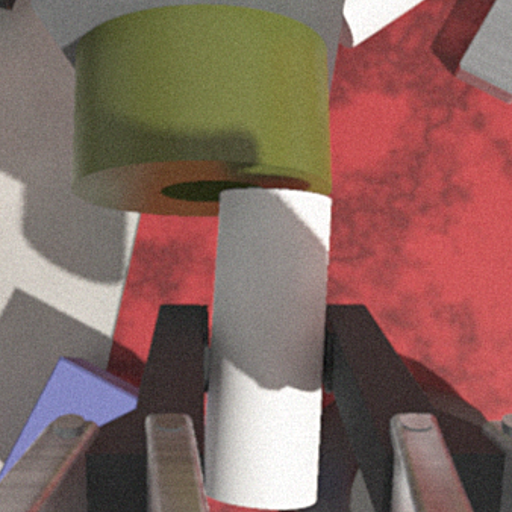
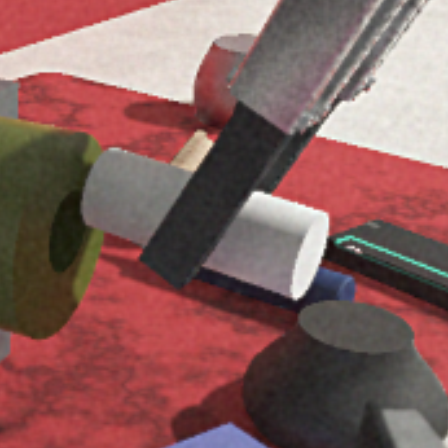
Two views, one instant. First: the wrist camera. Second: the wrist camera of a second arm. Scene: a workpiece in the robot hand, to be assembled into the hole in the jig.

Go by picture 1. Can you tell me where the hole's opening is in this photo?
[212, 191]
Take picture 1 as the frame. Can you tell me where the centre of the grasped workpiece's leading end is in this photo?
[275, 197]
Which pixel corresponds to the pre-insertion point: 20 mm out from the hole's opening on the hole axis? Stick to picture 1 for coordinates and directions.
[213, 281]
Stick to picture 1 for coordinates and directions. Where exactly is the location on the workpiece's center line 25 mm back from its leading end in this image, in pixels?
[268, 317]
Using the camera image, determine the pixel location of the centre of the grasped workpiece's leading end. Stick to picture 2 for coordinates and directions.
[103, 186]
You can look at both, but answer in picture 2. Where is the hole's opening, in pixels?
[68, 231]
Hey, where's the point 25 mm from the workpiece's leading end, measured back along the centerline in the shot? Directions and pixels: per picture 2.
[184, 214]
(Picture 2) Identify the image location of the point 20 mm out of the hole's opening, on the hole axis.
[136, 247]
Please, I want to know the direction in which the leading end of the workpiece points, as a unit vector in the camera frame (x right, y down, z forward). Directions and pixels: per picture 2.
[-0.81, -0.30, 0.50]
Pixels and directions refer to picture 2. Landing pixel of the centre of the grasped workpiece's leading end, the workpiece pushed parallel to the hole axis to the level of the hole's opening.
[91, 184]
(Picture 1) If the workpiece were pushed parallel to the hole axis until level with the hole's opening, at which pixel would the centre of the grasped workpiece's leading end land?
[275, 181]
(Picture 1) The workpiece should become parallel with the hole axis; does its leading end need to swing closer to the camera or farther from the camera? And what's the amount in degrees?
4° farther
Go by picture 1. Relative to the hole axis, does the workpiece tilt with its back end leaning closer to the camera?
No
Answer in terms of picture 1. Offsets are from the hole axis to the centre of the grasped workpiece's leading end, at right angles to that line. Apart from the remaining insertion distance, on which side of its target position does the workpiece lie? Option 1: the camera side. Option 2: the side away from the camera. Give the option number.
1
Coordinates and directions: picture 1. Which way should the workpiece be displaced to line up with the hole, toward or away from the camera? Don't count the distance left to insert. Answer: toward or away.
away
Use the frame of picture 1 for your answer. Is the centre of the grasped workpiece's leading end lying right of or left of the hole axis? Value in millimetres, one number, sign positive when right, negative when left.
13.5
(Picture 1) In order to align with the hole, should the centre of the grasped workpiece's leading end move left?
Yes
